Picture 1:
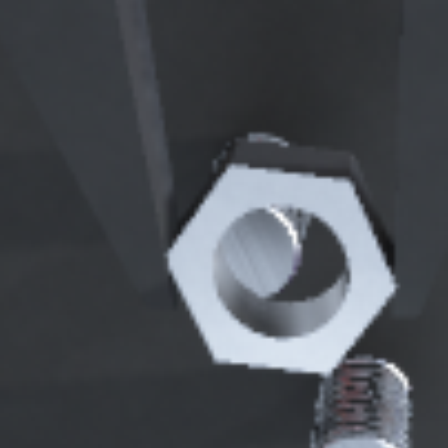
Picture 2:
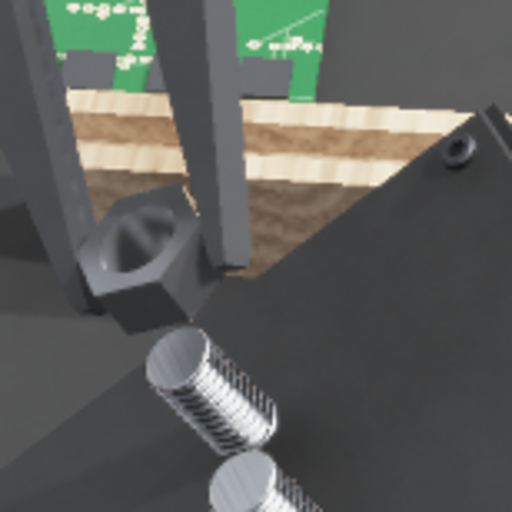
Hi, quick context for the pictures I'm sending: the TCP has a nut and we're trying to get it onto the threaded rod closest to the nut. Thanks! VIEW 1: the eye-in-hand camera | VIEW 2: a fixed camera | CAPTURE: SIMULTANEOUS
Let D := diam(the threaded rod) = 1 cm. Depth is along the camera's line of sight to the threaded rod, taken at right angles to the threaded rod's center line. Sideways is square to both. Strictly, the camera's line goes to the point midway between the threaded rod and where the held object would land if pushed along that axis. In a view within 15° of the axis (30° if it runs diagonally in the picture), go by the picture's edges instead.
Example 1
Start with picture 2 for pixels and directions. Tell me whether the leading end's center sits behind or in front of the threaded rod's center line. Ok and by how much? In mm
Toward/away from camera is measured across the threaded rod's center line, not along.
behind, 1.3 mm
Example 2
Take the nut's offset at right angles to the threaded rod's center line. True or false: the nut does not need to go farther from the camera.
True
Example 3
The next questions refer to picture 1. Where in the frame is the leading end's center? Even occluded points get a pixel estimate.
(287, 240)
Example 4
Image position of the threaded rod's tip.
(245, 252)
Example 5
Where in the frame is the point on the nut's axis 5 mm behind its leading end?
(283, 259)
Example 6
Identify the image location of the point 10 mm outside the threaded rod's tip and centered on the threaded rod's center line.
(234, 299)
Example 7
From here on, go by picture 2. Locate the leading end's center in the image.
(171, 280)
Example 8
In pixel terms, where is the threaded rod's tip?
(175, 357)
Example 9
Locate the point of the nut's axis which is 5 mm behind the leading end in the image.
(151, 256)
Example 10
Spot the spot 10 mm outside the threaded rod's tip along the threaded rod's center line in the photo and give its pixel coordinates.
(133, 315)
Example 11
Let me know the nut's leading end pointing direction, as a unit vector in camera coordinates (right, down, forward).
[0.49, 0.63, 0.60]
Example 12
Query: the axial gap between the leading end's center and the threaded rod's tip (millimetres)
8.6 mm
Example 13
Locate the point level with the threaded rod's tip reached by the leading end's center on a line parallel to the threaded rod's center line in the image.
(207, 317)
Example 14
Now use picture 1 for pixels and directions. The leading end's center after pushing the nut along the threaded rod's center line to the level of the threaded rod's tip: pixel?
(294, 202)
